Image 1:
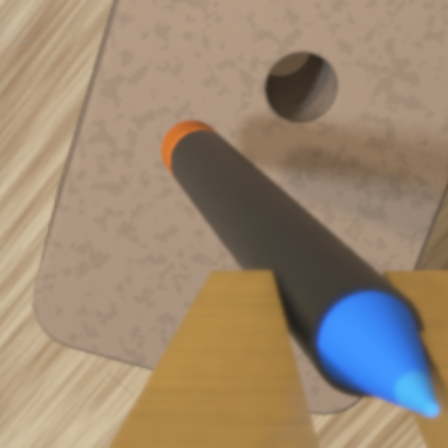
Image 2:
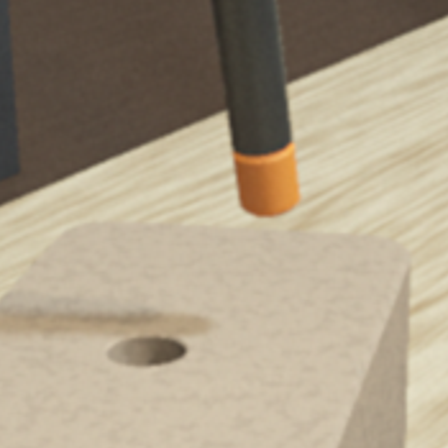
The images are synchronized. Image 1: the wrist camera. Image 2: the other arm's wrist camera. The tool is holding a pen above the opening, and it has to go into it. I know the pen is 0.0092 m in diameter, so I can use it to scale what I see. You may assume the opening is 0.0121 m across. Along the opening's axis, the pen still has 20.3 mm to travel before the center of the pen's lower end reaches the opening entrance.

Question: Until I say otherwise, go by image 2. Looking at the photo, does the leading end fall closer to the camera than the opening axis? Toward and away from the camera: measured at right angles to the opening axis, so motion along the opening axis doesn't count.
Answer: no
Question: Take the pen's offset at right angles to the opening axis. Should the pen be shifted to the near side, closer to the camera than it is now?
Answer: Yes
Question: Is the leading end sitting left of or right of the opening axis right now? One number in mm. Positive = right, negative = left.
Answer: 19.1
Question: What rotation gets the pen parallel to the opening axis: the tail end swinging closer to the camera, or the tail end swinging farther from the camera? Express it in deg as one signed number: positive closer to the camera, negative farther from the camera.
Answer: -7
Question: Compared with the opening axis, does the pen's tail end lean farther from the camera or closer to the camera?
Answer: closer
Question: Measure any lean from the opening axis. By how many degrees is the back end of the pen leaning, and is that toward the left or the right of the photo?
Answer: 7°, toward the left.
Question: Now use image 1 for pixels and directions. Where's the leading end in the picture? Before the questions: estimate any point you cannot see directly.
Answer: (190, 148)
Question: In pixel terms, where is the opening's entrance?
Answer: (302, 88)
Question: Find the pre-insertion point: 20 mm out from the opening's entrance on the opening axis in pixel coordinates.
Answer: (318, 120)
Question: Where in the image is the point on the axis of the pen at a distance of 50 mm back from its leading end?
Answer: (261, 225)
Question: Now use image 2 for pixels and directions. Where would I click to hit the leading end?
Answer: (270, 206)
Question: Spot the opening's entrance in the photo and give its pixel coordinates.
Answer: (146, 349)
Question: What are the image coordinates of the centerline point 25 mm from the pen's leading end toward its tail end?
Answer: (249, 47)
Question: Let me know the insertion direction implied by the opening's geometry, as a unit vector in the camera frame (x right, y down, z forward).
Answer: [0.04, 0.90, 0.42]
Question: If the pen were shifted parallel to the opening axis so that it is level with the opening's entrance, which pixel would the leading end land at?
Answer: (271, 333)
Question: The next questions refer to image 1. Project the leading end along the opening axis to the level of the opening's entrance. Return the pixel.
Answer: (186, 113)
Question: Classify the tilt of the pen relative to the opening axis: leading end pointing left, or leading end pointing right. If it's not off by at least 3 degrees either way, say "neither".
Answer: left
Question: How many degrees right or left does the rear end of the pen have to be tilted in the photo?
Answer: 9° left.
